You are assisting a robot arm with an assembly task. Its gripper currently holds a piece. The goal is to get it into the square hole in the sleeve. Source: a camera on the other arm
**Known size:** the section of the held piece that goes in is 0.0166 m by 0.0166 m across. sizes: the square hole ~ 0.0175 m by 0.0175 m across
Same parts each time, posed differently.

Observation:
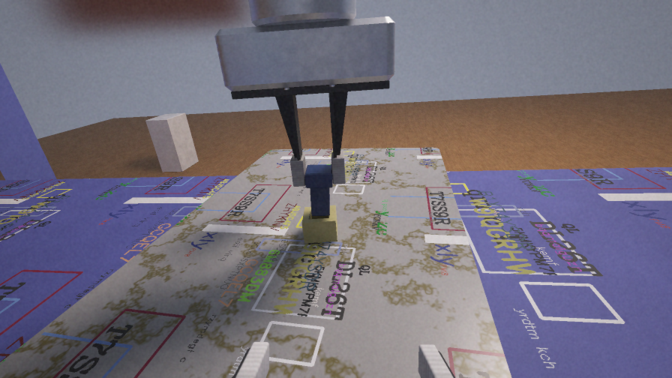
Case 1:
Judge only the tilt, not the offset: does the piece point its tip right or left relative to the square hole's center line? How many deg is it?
Left, 3°

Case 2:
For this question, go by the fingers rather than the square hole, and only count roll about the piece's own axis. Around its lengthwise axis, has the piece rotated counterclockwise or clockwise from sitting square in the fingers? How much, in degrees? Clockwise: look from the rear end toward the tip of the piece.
0°

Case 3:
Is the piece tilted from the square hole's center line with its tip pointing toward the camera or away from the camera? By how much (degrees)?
0°

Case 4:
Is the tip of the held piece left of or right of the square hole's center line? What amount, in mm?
Right, 1.7 mm
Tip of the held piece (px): (321, 211)
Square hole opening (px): (319, 213)

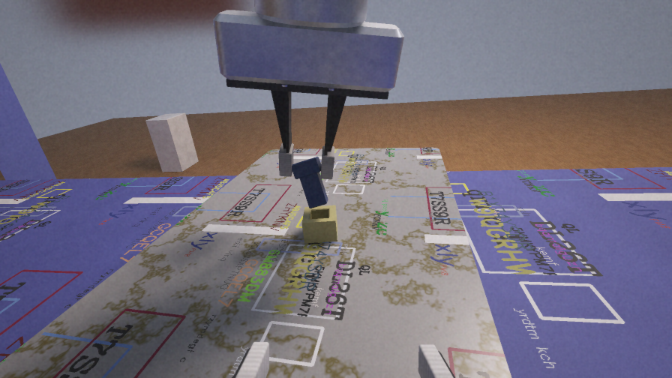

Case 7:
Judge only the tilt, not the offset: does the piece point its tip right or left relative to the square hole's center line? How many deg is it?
Right, 11°

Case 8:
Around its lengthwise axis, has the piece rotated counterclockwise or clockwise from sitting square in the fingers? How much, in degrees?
Clockwise, 5°

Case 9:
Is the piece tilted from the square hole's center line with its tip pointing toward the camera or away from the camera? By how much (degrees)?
Toward, 18°

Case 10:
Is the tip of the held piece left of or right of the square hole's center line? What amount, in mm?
Right, 0.8 mm
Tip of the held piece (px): (319, 204)
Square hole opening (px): (319, 213)

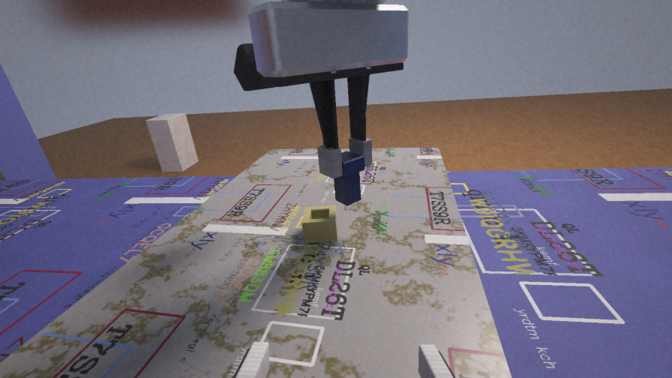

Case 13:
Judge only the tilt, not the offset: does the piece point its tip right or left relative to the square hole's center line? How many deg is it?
0°

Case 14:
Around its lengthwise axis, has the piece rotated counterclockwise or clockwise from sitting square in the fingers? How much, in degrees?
0°

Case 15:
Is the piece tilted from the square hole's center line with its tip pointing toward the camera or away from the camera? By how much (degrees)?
0°

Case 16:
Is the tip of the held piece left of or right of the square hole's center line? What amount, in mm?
Right, 27.7 mm
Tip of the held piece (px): (348, 200)
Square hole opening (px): (319, 213)

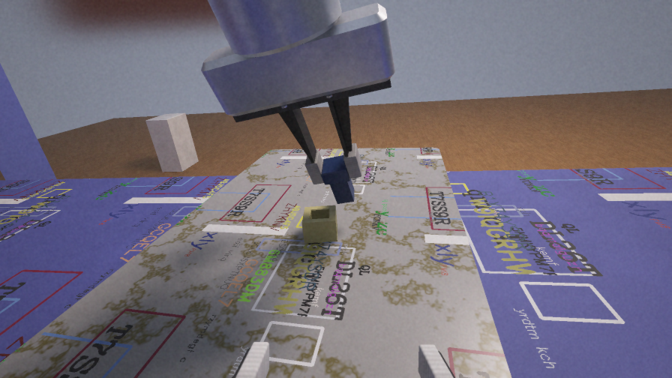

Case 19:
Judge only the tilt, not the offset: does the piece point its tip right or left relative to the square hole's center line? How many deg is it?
Right, 12°

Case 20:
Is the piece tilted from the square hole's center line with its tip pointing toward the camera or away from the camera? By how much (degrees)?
Away, 17°

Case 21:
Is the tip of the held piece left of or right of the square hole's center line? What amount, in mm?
Right, 26.9 mm
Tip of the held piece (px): (346, 197)
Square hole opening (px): (319, 213)

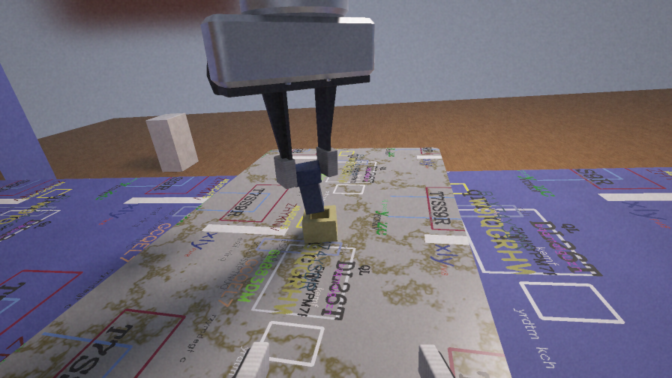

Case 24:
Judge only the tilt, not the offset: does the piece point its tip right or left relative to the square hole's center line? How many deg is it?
Right, 6°

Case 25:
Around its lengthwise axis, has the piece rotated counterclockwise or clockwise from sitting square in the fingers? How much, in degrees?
Clockwise, 31°

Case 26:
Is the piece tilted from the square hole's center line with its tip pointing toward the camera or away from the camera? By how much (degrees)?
Toward, 1°

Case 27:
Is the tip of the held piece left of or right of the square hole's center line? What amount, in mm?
Left, 3.4 mm
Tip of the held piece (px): (315, 209)
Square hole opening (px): (319, 213)
